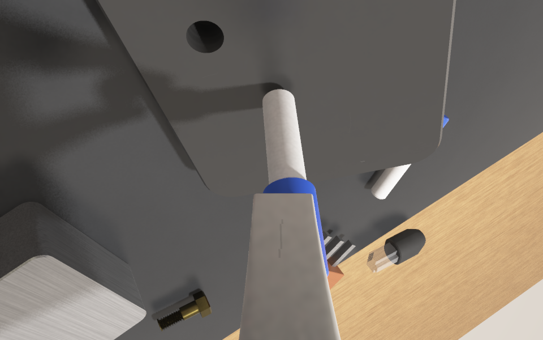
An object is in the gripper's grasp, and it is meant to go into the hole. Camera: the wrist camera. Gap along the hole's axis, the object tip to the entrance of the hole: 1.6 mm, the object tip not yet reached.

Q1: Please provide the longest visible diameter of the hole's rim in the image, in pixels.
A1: 38 px

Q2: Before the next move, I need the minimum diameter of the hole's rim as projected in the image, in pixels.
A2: 32 px

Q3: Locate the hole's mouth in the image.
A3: (205, 37)

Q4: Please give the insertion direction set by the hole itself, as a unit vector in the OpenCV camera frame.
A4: [-0.06, -0.77, 0.63]

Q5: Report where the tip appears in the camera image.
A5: (278, 98)

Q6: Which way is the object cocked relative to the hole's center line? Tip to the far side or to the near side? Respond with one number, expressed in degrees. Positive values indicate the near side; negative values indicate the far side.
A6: 1

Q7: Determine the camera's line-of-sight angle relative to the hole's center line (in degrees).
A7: 34°

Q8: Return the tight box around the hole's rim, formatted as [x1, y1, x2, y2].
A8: [186, 20, 223, 53]

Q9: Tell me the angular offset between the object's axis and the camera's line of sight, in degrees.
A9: 43°

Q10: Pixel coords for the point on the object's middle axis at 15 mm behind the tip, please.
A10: (283, 144)

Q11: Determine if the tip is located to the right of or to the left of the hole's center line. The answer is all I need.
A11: right

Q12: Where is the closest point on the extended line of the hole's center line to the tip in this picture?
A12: (204, 41)

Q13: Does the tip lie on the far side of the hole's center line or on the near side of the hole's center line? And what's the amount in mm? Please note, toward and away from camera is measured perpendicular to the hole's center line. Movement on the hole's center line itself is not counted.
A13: far side, 16.3 mm

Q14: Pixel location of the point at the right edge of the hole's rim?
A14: (223, 37)

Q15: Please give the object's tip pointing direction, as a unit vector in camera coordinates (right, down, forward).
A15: [-0.07, -0.78, 0.62]

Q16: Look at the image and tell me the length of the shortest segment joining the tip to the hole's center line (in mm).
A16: 23.0 mm
